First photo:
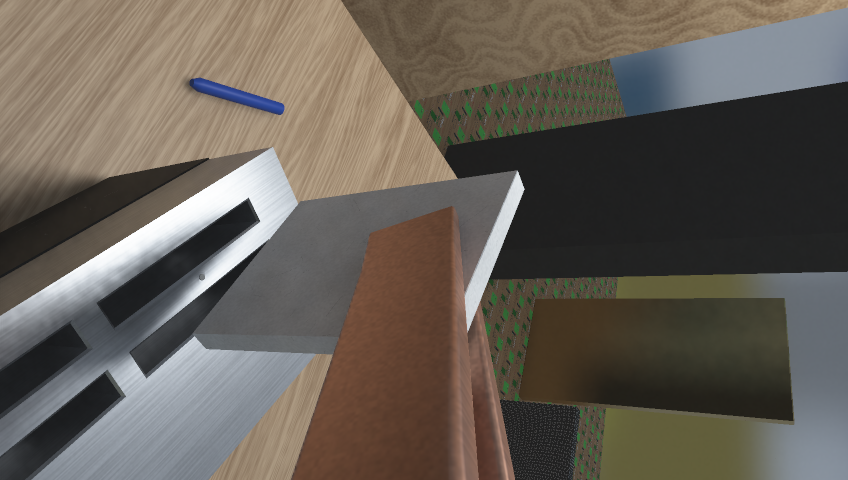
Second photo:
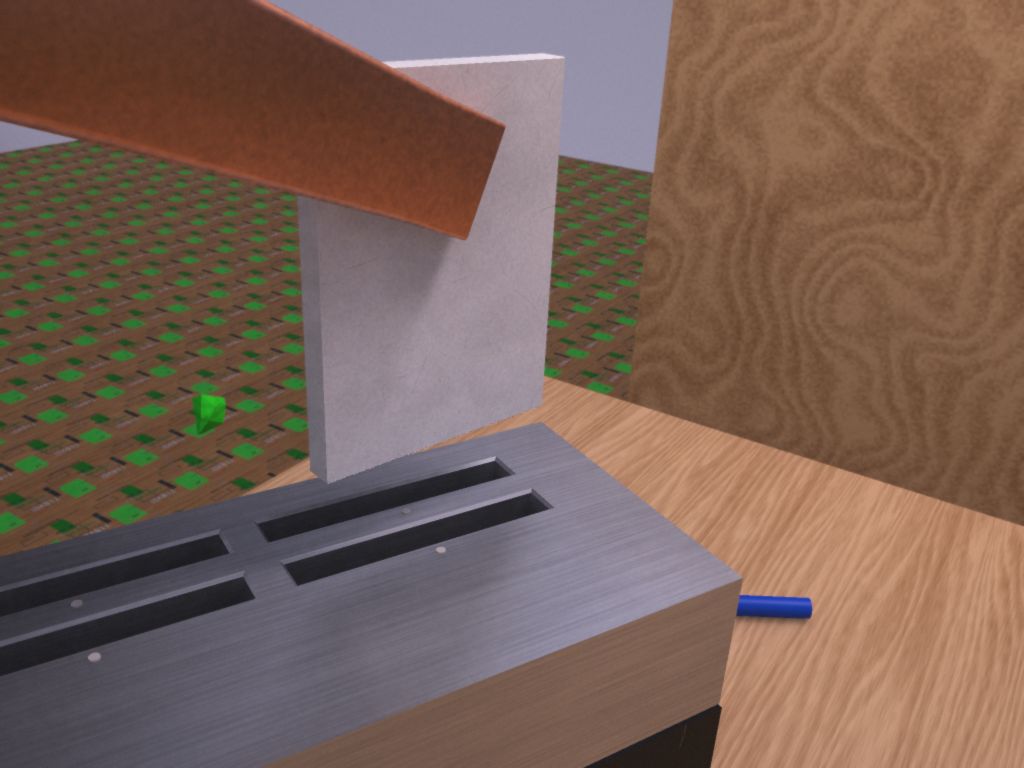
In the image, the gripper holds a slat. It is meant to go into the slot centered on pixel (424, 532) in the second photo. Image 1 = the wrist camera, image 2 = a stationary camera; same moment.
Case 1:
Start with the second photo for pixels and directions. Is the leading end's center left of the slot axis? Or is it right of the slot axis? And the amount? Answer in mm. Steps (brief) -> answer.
Leading end at x=434, y=436, slot at x=424, y=532
Gap along the axis ≈ 18.2 mm
Pushed straight in, it lands at x=433, y=507
Its miss has a component of 8.8 px right
Scale that way ≈ 4.58 px/mm
Offset = 8.8 / 4.58 = 1.9 mm
Final answer: Right, 1.9 mm
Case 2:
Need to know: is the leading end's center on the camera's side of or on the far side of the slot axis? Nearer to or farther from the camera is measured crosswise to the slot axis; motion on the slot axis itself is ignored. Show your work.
The second photo: leading end at x=434, y=436, slot at x=424, y=532
The first photo: leading end at x=257, y=267, slot at x=214, y=300
Let g be the gap along the axis, d the offset away from the second photo's camera, and s the offset to the right in the second photo
s ≈ 1.9 mm
In the second photo it looks 20.5 mm out along the axis: 0.82 g + 0.57 d = 20.5
In the first photo it looks -9.9 mm across the axis (down is positive): -0.99 d - 0.14 s = -9.9
Solving: g = 18.2 mm, d = 9.7 mm
Final answer: Far side
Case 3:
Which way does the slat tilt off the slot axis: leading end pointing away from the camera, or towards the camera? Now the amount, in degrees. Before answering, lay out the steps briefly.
Leading end at x=434, y=436
50 mm back along its center line: x=438, y=208
If it were straight, that would be at x=439, y=209
The difference has a component of 1.0 px away from the camera
At about 1.42 px/mm, that's 1.0 / 1.42 = 0.7 mm
Its tail end leans asin(0.7 / 50) = 1° that way, so its leading end points towards the camera
Final answer: Towards, 1°
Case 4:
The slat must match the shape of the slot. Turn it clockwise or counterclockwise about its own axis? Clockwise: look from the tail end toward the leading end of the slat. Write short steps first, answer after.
Across its leading end, its midline runs from x=318, y=478 to x=532, y=401
Matched to the slot, that would run from x=306, y=467 to x=546, y=409
So it's rolled about 10° counterclockwise
Final answer: Clockwise
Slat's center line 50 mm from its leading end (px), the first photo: x=394, y=258
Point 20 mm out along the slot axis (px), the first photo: x=259, y=300
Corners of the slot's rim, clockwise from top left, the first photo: x=132, y=352, x=268, y=241, x=277, y=261, x=147, y=374
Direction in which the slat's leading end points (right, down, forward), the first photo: [-0.85, 0.07, 0.52]
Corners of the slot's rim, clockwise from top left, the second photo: x=283, y=561, x=531, y=490, x=550, y=507, x=297, y=583
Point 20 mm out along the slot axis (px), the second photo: x=425, y=451
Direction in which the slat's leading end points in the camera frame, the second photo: [-0.05, 0.91, 0.42]
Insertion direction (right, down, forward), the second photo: [-0.05, 0.90, 0.43]
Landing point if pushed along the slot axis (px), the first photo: x=217, y=269
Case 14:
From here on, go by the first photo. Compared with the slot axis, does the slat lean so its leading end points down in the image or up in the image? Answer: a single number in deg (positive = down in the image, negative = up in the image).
1
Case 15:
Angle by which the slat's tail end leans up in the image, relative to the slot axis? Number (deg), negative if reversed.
1
